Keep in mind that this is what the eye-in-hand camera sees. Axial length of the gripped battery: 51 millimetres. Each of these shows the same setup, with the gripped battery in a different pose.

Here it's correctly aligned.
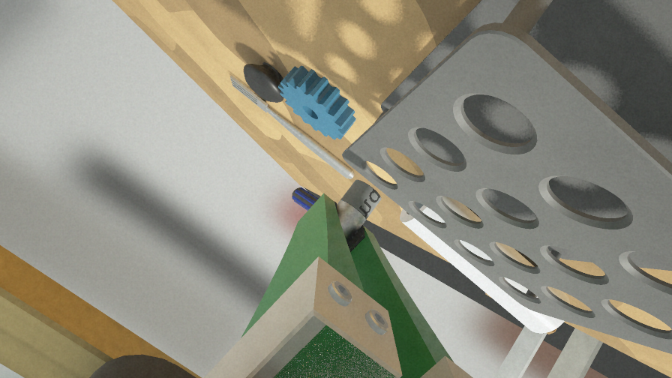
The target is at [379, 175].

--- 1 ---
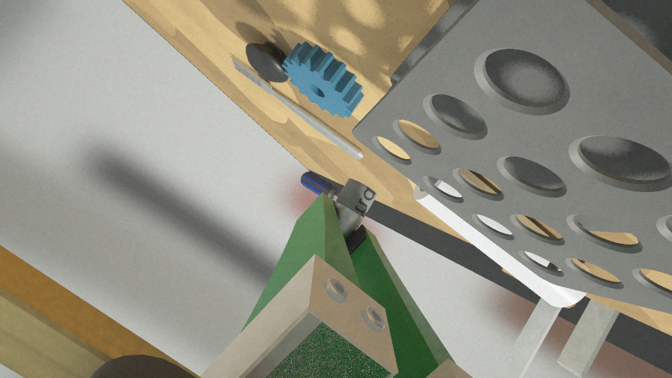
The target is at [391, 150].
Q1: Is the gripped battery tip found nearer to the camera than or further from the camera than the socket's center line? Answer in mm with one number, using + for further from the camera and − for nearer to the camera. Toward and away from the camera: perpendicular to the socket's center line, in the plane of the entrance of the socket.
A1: 5
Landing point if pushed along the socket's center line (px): [387, 152]

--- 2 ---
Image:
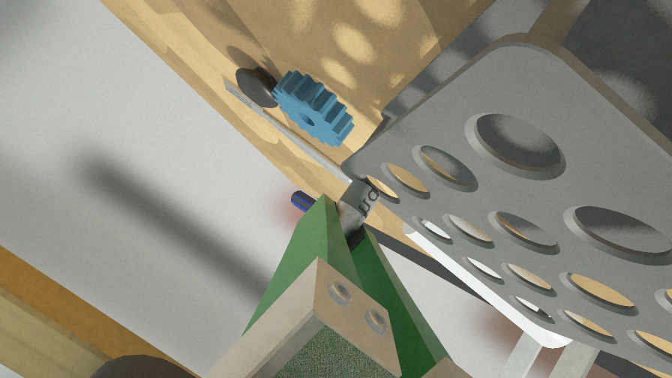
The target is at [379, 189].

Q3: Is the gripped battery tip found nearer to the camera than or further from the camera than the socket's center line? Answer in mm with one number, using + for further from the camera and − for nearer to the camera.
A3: 10
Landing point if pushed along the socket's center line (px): [367, 187]
